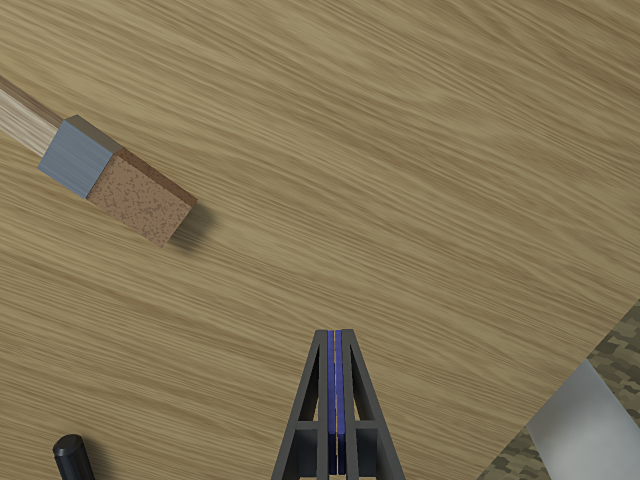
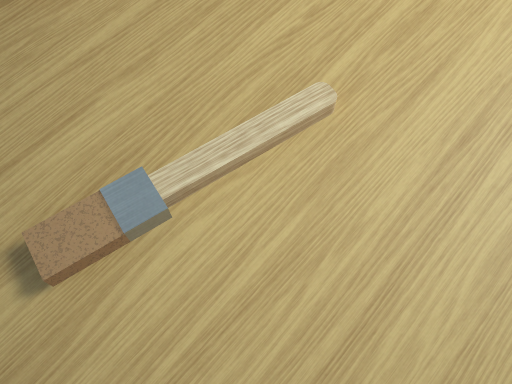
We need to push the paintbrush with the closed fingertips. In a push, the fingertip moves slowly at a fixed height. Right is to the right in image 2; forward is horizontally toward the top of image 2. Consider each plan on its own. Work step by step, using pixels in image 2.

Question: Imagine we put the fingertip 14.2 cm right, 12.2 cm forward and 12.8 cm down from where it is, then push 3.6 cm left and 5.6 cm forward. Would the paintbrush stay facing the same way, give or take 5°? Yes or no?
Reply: Center of mass: (177, 180)
Path: (300, 190) to (236, 109)
Looking along the push, its line passes 5.3 cm right of the center of mass.
Pushing on the right turns it counterclockwise.
Answer: No

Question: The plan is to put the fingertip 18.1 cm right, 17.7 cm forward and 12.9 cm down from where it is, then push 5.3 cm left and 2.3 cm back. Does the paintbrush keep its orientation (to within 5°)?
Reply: Center of mass: (177, 180)
Path: (360, 110) to (274, 142)
The line of the push goes through the center of mass.
That leaves almost no lever to turn it.
Answer: Yes
